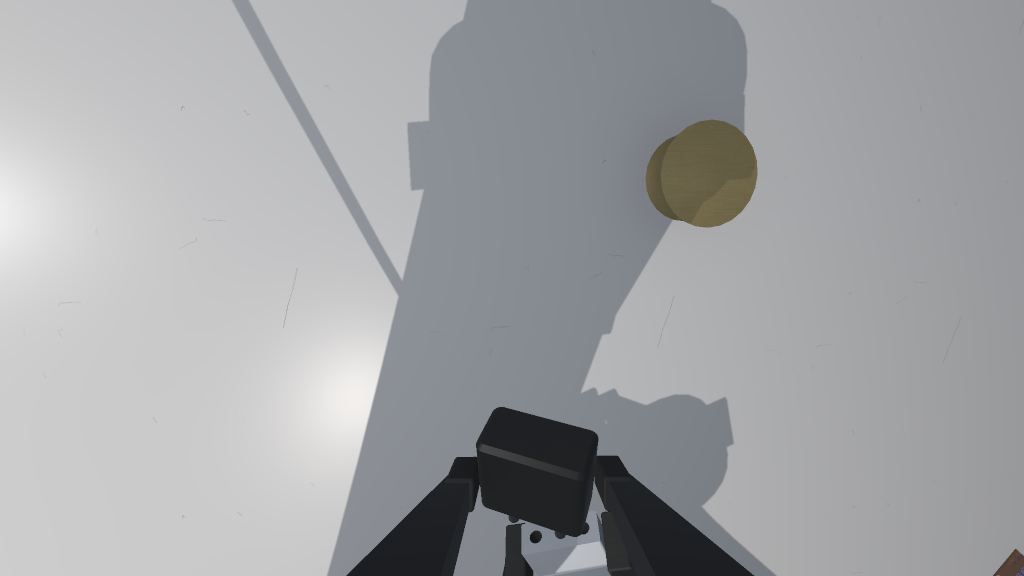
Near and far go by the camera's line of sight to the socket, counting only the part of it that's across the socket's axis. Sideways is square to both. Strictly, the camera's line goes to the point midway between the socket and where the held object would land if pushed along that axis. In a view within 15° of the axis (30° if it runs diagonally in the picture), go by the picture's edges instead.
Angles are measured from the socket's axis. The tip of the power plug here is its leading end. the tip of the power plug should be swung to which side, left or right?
right

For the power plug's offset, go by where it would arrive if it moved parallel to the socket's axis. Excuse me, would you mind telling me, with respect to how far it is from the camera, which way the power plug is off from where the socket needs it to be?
Too far from the camera

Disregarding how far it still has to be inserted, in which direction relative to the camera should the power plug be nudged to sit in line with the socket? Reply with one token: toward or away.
toward

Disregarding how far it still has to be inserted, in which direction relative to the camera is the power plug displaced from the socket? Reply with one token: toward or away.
away

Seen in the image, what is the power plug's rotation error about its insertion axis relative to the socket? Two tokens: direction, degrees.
clockwise 20

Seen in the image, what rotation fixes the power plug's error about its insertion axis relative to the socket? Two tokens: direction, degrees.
anticlockwise 20

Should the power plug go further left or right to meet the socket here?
right

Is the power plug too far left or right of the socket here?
left

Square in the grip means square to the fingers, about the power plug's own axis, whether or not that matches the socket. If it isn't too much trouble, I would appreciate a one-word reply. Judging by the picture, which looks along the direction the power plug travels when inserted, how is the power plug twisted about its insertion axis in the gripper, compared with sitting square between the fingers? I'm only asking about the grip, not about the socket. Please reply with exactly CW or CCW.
CW

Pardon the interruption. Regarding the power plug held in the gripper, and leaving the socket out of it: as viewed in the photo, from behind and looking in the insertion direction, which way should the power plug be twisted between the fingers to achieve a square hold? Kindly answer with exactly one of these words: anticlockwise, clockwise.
anticlockwise

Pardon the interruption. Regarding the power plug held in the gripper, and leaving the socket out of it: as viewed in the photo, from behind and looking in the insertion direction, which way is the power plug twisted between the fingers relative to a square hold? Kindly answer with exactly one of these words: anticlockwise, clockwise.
clockwise
